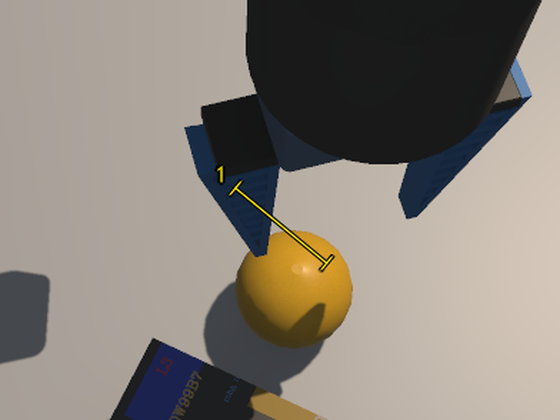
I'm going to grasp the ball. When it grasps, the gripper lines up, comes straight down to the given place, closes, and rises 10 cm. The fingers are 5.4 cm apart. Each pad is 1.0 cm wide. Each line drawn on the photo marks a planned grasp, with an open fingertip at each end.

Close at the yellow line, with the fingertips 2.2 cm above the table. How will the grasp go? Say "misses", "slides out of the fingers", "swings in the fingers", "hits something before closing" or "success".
hits something before closing
